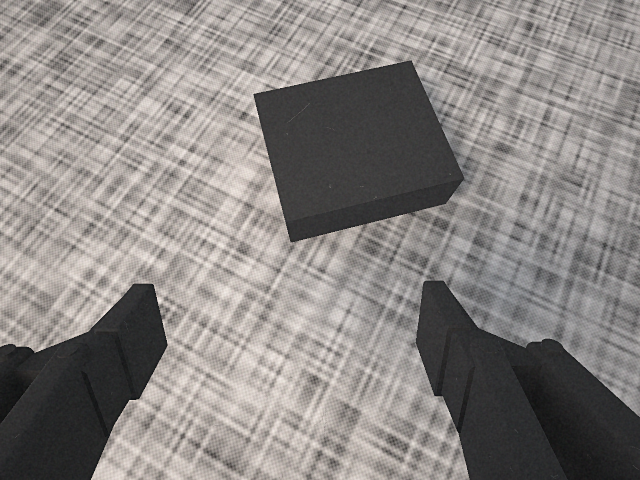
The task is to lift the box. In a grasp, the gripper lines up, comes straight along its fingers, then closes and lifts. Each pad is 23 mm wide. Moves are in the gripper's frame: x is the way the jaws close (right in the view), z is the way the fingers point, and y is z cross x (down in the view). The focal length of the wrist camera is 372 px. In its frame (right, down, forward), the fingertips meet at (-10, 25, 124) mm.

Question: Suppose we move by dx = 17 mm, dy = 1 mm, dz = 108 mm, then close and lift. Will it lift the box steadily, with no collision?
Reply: No
